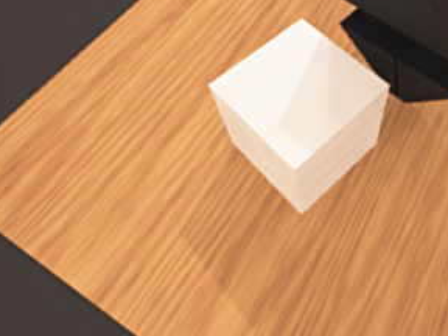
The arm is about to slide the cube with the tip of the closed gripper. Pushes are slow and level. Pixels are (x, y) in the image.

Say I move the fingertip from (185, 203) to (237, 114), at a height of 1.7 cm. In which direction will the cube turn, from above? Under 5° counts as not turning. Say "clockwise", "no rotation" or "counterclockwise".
clockwise
